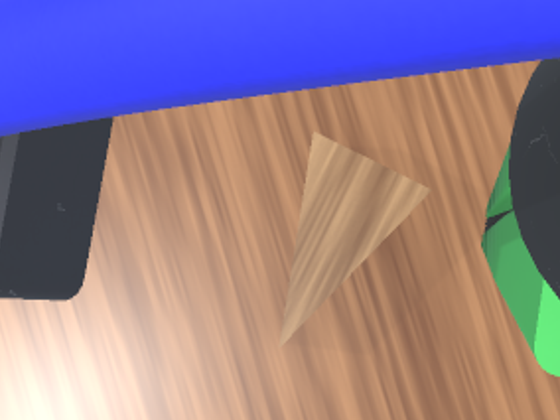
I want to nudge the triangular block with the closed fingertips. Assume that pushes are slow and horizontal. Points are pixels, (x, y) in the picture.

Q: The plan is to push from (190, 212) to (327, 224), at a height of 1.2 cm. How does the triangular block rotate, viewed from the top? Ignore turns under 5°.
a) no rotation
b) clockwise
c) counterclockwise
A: a
